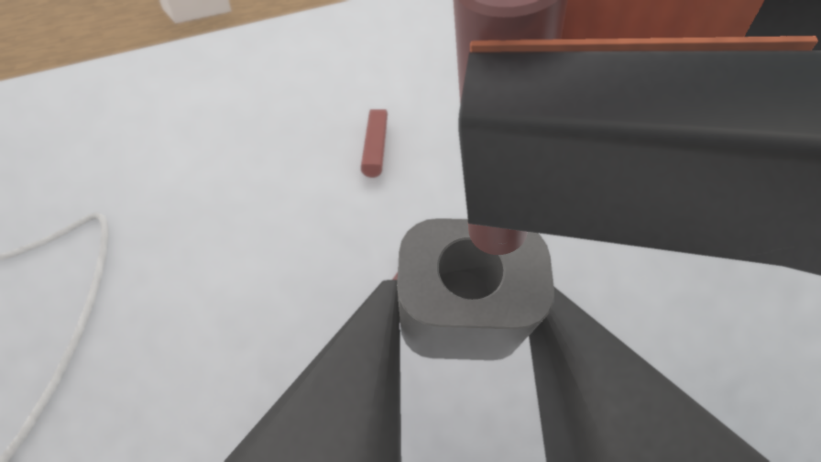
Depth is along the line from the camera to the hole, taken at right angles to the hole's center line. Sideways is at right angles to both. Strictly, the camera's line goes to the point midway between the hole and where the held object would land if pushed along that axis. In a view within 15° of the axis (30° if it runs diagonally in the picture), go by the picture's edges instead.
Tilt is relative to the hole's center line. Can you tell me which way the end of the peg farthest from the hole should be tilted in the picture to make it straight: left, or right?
Right
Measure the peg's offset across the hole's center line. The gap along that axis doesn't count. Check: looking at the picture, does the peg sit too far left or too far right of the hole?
Too far right
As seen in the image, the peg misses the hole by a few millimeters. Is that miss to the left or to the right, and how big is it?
To the right, 2 mm
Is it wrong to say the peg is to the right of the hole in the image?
No
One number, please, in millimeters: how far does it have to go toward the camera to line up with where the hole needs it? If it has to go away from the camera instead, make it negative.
+2 mm
